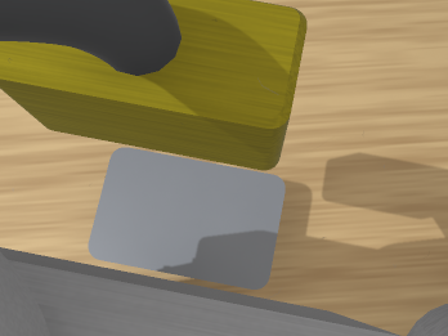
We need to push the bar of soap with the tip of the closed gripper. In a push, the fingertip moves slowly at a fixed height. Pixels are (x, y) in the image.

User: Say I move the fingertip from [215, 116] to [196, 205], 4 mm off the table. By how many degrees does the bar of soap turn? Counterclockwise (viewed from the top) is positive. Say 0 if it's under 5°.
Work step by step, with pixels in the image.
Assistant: In the image, it goes mostly down.
The center of mass is at [192, 221].
The push's line passes through the center of mass.
Pushing down, through the center of mass, slides it with almost no turn.
Answer: 0
